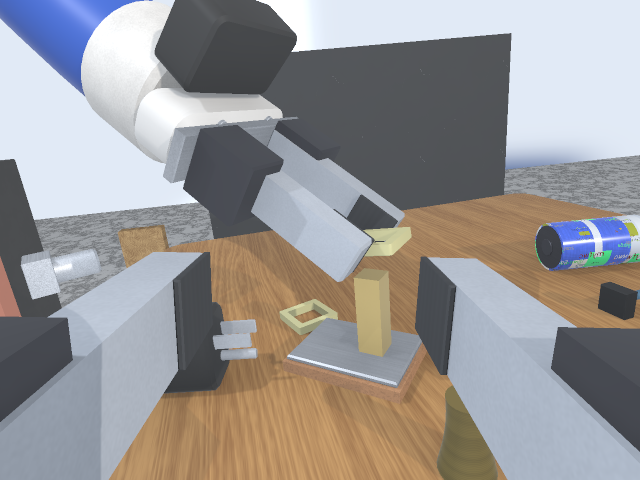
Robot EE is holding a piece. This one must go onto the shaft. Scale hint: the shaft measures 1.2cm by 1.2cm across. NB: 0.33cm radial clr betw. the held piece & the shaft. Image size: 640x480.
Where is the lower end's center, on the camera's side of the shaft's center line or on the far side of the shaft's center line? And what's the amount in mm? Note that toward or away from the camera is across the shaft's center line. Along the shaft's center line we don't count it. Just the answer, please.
0.7 mm to the camera's side
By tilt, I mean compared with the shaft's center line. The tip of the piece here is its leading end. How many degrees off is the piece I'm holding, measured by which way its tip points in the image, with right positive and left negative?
6°
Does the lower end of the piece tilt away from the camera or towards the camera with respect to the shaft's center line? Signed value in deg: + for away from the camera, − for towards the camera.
-3
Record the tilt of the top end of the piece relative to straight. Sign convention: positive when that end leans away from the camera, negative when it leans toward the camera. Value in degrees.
3°
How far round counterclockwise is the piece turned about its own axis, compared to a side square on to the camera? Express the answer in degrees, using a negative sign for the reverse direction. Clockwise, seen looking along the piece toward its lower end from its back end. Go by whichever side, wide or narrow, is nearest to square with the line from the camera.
-25
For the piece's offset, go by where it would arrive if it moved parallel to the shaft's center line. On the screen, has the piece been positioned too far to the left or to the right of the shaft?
It has been positioned too far to the right.
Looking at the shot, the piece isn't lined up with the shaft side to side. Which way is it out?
Right
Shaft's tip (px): [371, 274]
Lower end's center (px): [374, 247]
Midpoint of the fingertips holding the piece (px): [376, 245]
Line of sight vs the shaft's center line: 67 deg
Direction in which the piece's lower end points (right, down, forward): [0.19, 0.96, 0.22]
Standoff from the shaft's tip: 13.1 mm
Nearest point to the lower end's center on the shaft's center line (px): [369, 246]
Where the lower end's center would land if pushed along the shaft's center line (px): [375, 274]
